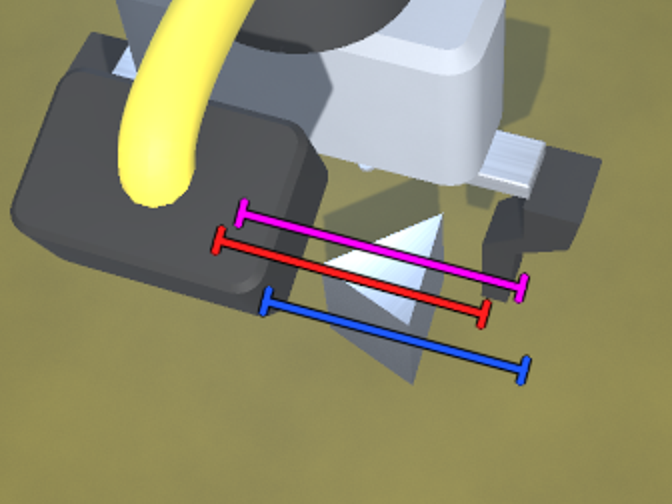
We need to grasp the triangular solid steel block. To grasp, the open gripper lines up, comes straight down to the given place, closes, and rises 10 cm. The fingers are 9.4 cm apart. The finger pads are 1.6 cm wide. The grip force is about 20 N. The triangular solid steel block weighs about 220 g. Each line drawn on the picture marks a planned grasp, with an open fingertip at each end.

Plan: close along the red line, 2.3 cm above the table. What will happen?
It's held firmly, and lifts cleanly.
